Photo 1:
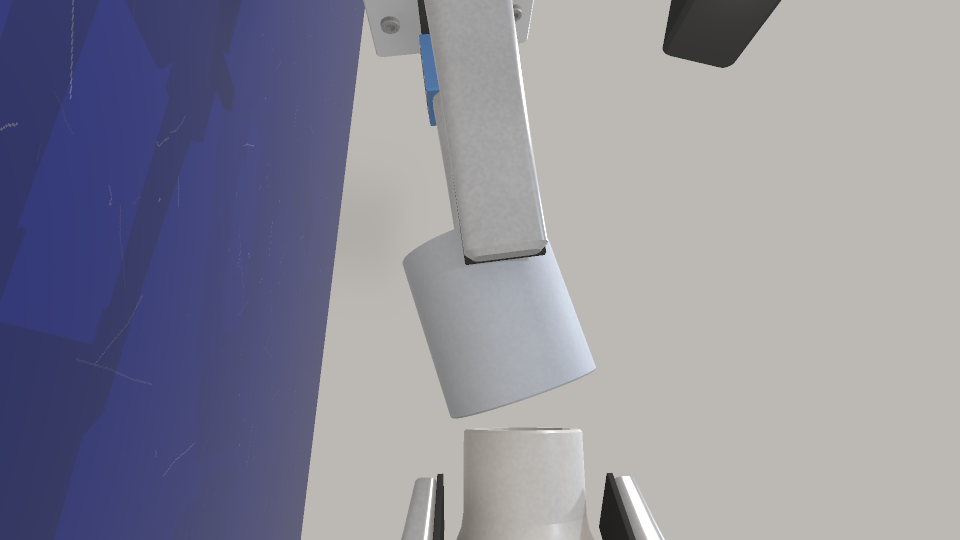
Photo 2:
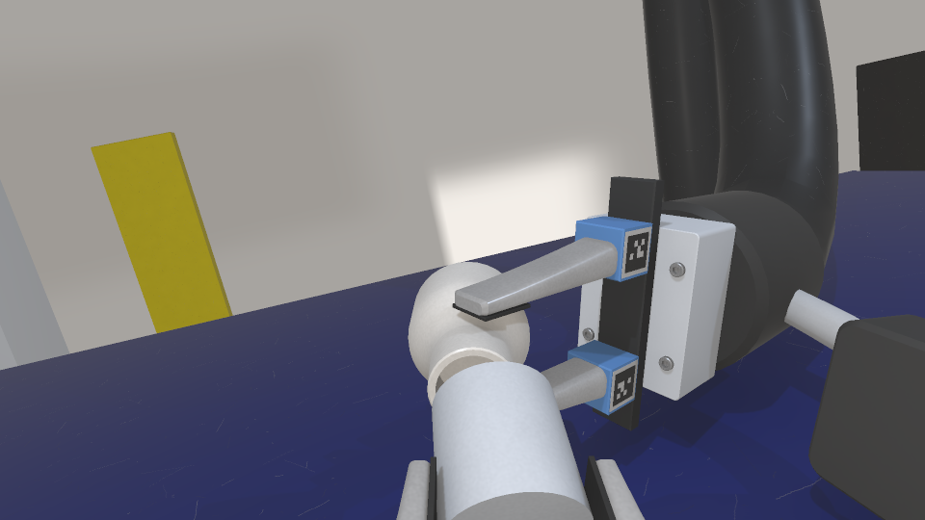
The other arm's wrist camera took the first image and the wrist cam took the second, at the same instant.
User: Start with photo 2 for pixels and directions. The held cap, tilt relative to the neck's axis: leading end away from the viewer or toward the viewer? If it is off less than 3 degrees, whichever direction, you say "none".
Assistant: Toward

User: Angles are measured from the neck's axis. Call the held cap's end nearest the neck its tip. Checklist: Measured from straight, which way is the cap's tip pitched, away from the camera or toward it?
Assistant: The tip is pitched 19.0° toward the camera.

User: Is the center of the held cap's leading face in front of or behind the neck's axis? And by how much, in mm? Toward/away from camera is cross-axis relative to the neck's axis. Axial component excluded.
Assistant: Behind, 0.6 mm
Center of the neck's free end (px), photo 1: [522, 428]
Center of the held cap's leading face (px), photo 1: [523, 392]
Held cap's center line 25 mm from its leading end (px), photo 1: [480, 267]
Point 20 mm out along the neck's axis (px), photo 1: [519, 324]
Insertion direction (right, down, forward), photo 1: [0.00, 0.96, -0.27]
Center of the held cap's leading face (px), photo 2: [493, 404]
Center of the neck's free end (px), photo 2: [472, 390]
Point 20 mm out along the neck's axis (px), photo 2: [476, 439]
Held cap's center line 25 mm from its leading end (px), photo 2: [511, 509]
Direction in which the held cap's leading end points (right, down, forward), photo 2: [-0.09, -0.55, 0.83]
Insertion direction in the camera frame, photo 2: [-0.02, -0.25, 0.97]
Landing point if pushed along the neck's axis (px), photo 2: [491, 390]
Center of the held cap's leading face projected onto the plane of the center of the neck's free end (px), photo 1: [524, 429]
